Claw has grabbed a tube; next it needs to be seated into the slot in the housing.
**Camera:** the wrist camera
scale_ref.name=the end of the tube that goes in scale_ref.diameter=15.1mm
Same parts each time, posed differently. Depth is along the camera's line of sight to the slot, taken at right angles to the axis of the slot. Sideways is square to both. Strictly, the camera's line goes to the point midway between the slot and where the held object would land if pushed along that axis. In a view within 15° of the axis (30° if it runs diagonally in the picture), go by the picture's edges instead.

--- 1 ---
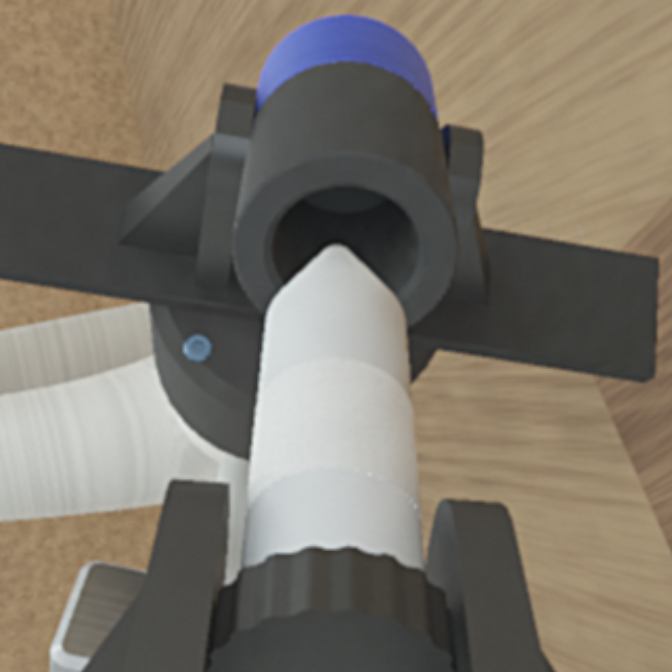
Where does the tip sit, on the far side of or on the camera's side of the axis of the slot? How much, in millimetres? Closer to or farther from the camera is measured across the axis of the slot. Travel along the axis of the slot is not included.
camera's side, 0.1 mm

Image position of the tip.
(336, 259)

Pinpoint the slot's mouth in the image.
(345, 255)

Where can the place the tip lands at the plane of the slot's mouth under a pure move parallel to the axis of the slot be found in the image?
(336, 255)

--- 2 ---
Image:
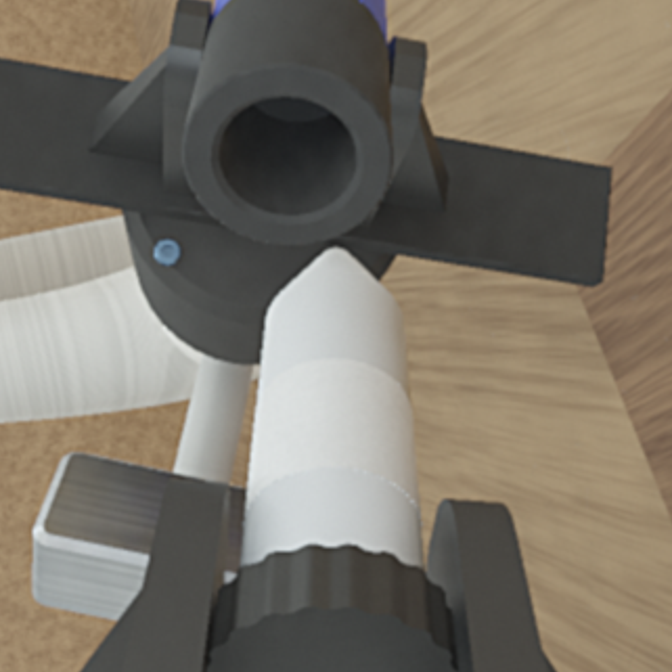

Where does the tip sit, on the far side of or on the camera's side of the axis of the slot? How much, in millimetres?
far side, 3.4 mm

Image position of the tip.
(336, 261)

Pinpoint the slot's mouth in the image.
(287, 162)

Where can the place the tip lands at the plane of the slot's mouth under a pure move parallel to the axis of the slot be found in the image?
(338, 187)

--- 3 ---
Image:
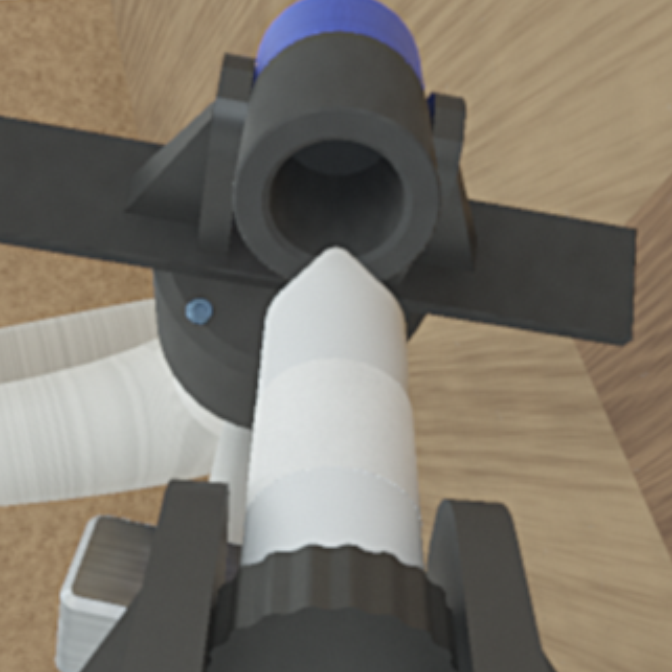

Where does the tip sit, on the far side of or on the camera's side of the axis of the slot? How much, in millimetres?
0.0 mm

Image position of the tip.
(336, 261)

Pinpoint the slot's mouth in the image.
(336, 205)

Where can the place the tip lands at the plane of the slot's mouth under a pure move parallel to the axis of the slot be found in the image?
(336, 205)

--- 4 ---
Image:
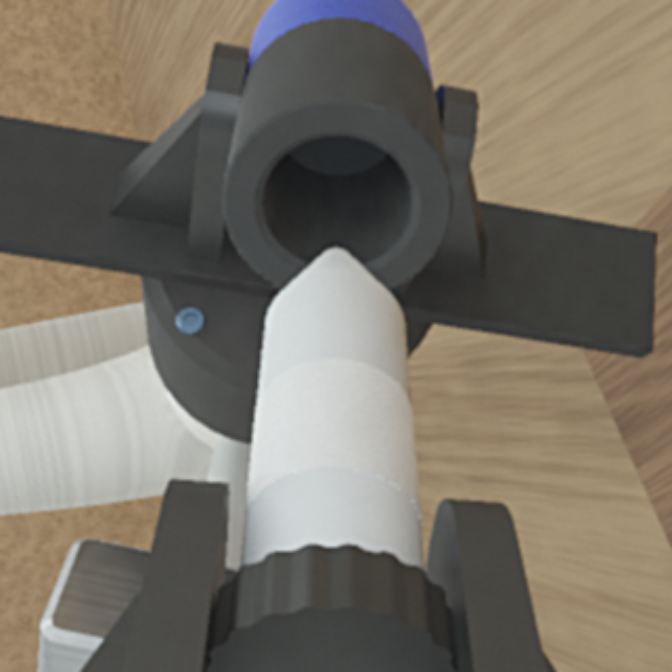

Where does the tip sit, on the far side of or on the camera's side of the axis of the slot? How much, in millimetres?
far side, 5.7 mm

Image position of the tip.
(336, 261)

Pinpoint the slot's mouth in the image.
(337, 208)

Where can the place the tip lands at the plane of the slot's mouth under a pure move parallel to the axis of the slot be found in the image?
(336, 249)

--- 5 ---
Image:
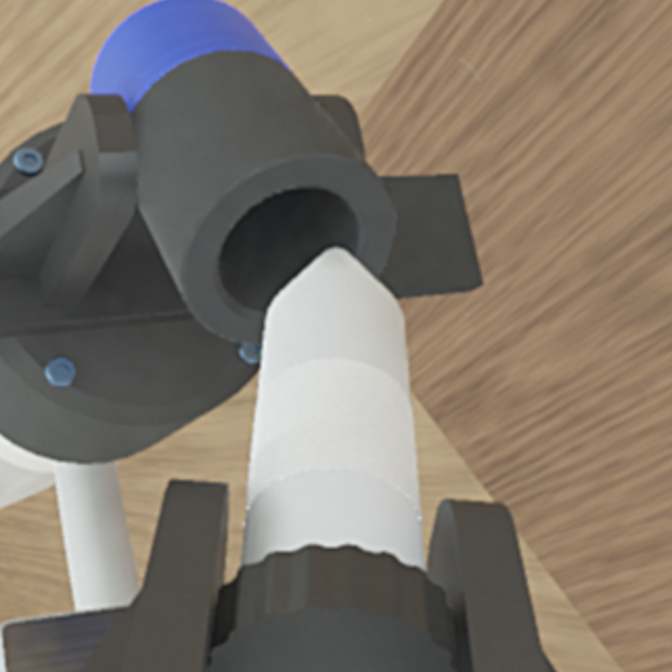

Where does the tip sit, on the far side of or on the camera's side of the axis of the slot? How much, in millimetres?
far side, 3.7 mm

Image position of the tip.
(336, 261)

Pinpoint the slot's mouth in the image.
(293, 256)

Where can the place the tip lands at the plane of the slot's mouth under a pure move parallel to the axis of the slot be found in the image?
(333, 257)

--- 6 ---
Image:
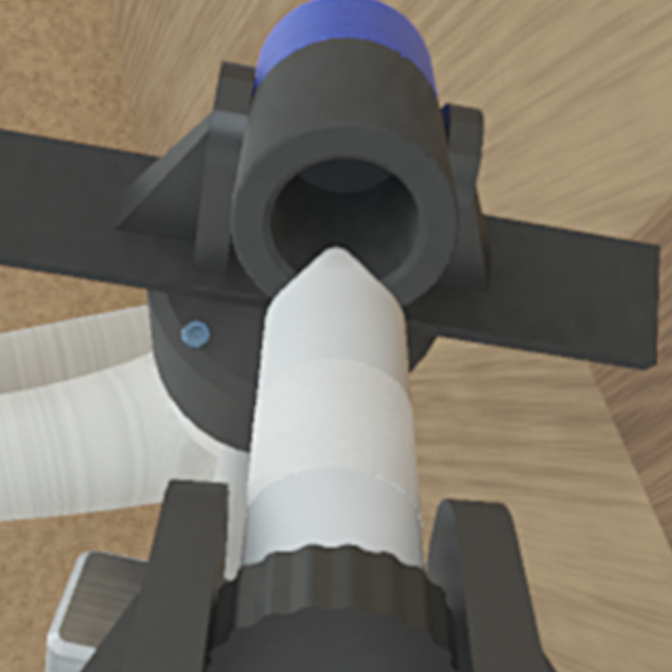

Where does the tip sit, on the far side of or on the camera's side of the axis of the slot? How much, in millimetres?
far side, 3.4 mm

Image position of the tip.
(336, 261)

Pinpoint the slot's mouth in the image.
(344, 229)

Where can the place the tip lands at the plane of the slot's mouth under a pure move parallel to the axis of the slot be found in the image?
(336, 253)

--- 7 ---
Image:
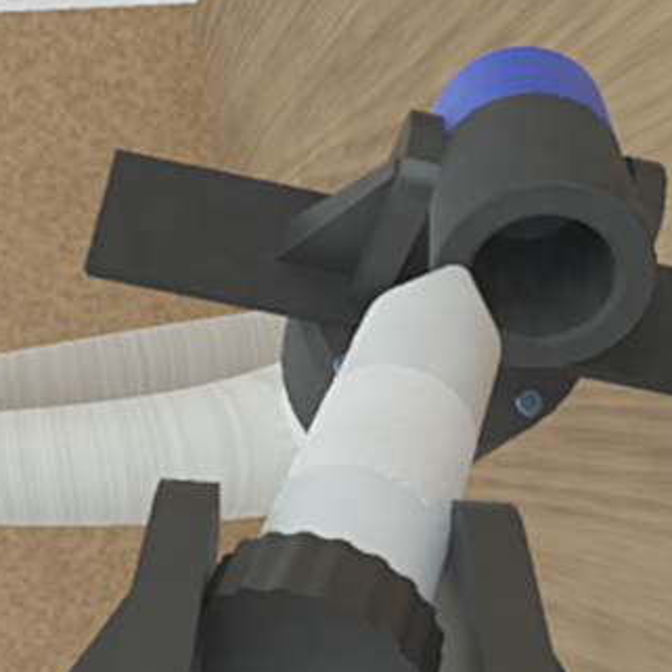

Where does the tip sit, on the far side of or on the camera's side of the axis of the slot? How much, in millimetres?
camera's side, 4.2 mm

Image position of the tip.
(455, 279)

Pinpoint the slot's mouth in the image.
(542, 282)

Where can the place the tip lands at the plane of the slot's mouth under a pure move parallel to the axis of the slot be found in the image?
(454, 263)

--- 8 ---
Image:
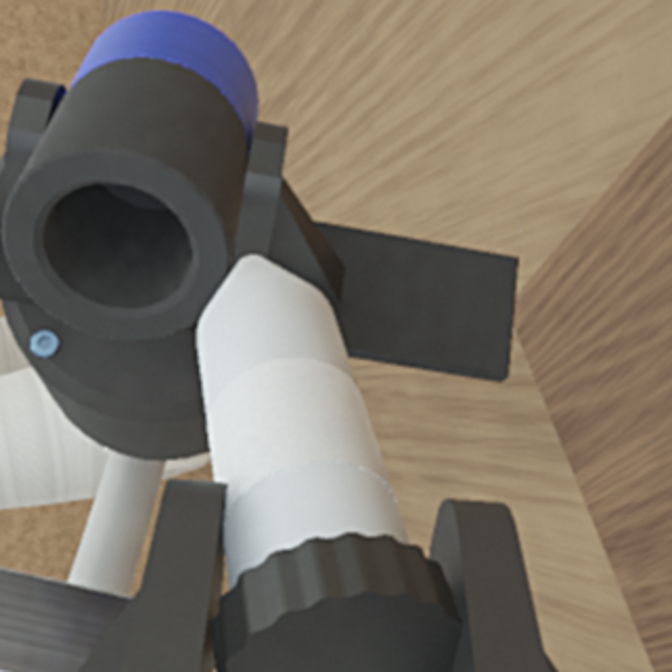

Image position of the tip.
(252, 269)

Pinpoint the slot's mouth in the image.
(116, 252)

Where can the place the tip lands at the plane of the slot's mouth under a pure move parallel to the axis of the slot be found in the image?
(252, 265)
